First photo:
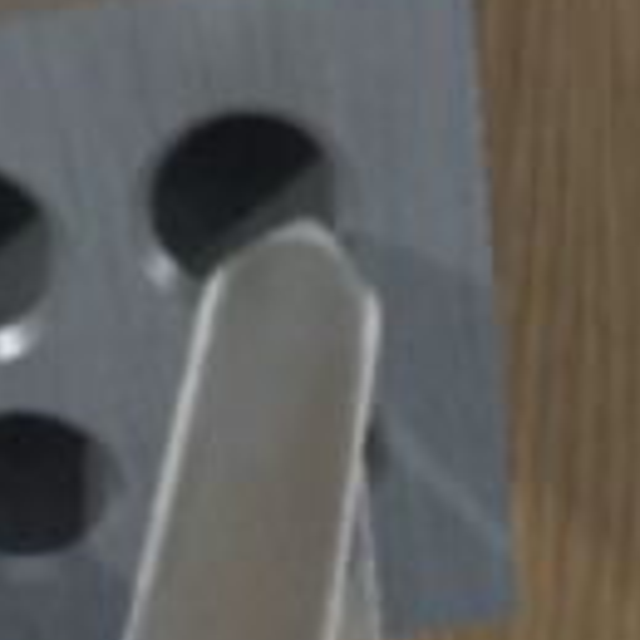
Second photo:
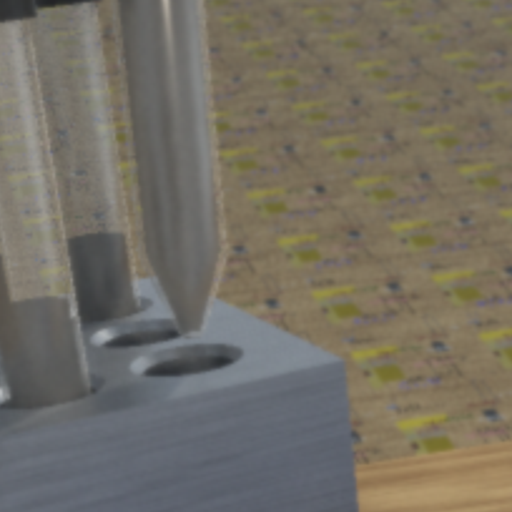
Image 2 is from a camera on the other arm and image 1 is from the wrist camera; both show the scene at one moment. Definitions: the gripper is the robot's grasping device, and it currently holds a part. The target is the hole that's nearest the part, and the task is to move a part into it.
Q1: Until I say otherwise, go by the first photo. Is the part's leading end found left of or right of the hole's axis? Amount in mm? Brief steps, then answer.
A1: Tip at (305, 239), hole at (245, 215)
Gap along the axis ≈ 3.9 mm
Pushed straight in, it lands at (302, 205)
Its miss has a component of 57.7 px right
Scale that way ≈ 14.82 px/mm
Offset = 57.7 / 14.82 = 3.9 mm
Answer: Right, 3.9 mm
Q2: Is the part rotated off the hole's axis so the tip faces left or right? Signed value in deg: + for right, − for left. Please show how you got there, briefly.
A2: Tip at (305, 239)
30 mm back along its center line: (256, 502)
If it were straight, that would be at (329, 527)
The difference has a component of 71.5 px left
At about 16.9 px/mm, that's 71.5 / 16.9 = 4.2 mm
Its back end leans asin(4.2 / 30) = 8° that way, so its tip points right
Answer: +8
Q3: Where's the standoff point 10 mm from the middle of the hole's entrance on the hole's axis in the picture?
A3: (250, 301)
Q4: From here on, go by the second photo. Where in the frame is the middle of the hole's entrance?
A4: (186, 359)
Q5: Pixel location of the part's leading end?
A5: (192, 337)
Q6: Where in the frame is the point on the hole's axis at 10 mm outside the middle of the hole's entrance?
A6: (176, 287)
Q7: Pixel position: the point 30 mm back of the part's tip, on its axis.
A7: (167, 101)
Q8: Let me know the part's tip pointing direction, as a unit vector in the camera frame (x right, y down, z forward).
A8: [0.09, 0.96, 0.25]
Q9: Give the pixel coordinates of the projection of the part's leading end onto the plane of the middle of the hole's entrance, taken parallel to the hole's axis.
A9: (196, 365)
